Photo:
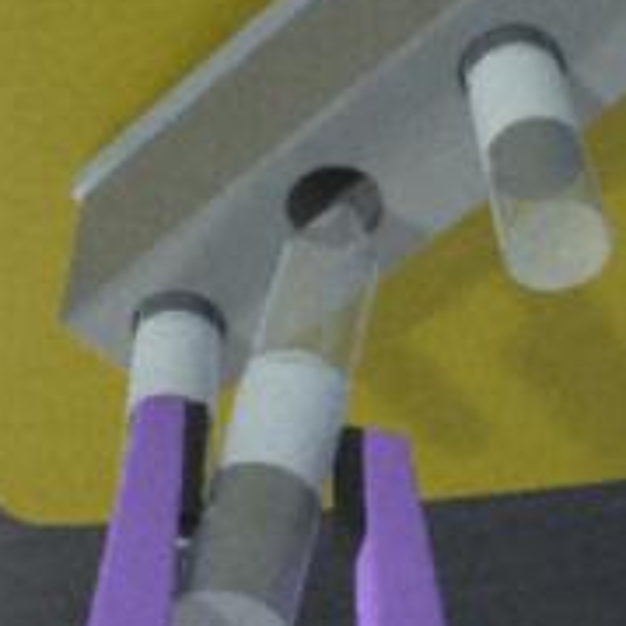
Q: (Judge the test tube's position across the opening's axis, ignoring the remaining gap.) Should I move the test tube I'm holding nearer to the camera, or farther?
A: I should move it farther.
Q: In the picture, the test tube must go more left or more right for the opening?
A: More left
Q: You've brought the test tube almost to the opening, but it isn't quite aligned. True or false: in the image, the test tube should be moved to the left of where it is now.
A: True
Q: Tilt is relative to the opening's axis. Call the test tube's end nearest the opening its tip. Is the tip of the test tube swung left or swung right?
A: It's swung right.
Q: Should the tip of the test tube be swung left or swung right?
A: It should be swung left.
